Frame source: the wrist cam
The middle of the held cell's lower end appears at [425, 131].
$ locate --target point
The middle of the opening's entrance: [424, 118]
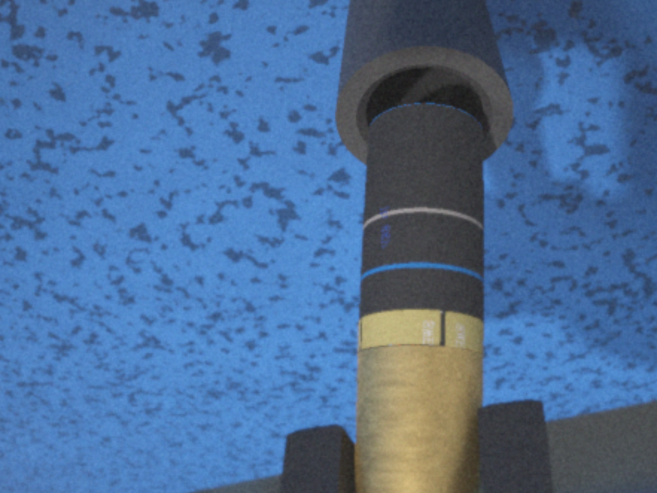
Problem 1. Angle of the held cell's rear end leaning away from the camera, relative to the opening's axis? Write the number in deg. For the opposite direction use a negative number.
20
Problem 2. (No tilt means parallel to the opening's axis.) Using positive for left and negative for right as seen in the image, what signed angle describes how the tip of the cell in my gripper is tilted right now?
-4°
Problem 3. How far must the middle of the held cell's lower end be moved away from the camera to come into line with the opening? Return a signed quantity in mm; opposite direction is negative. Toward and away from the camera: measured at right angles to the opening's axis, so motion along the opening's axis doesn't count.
-0.4
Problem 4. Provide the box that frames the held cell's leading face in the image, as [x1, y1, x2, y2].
[369, 101, 482, 157]
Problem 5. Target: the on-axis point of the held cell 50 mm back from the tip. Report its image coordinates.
[419, 442]
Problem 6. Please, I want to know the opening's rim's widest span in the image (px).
118 px
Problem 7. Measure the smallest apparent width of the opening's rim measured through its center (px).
88 px
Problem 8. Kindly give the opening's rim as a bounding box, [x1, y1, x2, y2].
[365, 72, 483, 160]
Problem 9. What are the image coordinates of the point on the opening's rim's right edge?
[483, 116]
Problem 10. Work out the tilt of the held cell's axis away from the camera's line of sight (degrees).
59°
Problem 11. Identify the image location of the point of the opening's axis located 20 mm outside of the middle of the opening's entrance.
[430, 202]
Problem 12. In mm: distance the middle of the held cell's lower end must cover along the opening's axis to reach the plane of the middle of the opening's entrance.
3.0 mm
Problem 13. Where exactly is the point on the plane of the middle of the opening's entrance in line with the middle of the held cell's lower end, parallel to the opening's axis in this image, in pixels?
[425, 120]
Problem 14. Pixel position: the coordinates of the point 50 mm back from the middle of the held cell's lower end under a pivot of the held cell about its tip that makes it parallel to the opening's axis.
[444, 418]
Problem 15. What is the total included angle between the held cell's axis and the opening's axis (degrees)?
20°
